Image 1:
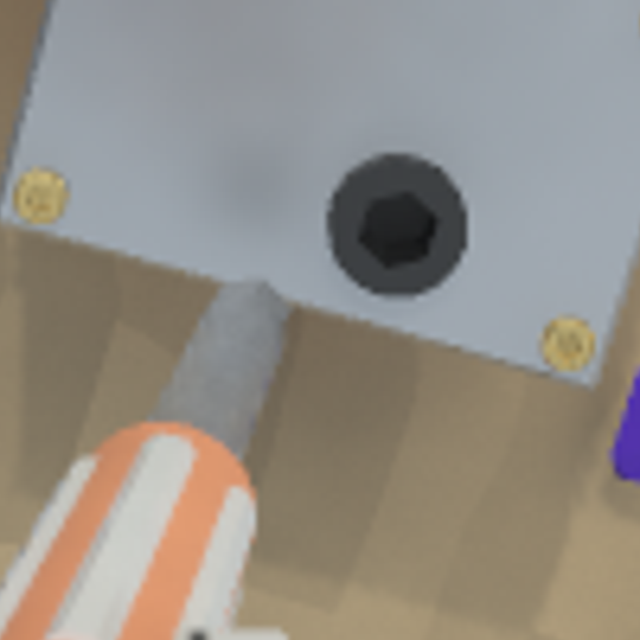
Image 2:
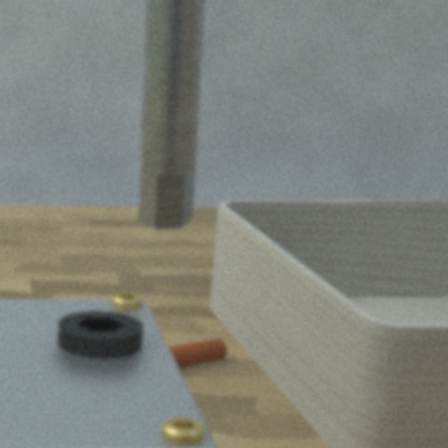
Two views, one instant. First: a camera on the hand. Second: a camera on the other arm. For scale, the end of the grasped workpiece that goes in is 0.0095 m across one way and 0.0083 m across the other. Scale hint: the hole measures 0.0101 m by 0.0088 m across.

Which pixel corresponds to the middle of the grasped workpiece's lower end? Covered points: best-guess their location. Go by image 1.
x=250, y=314
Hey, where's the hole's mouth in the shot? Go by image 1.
x=398, y=230
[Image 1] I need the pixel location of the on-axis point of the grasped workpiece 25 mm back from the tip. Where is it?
x=229, y=362
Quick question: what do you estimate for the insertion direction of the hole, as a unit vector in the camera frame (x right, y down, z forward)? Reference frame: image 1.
[0.12, -0.34, 0.93]
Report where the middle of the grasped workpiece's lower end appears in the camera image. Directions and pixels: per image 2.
x=165, y=223
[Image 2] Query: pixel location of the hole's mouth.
x=100, y=324
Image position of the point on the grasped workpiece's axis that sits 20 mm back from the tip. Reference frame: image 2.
x=170, y=110
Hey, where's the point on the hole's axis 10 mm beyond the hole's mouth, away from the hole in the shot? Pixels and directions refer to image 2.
x=102, y=276
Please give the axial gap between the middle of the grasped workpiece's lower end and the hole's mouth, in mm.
24.6
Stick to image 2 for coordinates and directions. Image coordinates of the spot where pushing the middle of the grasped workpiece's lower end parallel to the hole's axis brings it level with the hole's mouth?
x=156, y=352
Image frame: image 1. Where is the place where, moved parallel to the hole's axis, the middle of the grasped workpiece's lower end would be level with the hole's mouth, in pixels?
x=252, y=260
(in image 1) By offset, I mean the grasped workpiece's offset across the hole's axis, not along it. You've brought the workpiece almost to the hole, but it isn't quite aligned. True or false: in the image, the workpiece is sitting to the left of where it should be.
True
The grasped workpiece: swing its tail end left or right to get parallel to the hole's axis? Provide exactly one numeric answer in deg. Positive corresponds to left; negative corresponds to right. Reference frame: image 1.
-5
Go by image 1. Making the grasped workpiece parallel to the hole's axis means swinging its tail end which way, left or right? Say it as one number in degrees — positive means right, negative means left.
5
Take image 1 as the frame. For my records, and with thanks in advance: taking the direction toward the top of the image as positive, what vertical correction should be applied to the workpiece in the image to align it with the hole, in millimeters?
+4.6 mm
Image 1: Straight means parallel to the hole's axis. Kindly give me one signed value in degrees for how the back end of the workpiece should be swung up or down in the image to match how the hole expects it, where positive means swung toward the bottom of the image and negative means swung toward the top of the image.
+4°
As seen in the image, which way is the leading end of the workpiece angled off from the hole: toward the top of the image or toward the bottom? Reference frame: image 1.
bottom
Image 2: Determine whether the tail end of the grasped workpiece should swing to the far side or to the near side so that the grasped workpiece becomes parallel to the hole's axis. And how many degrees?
6° to the far side
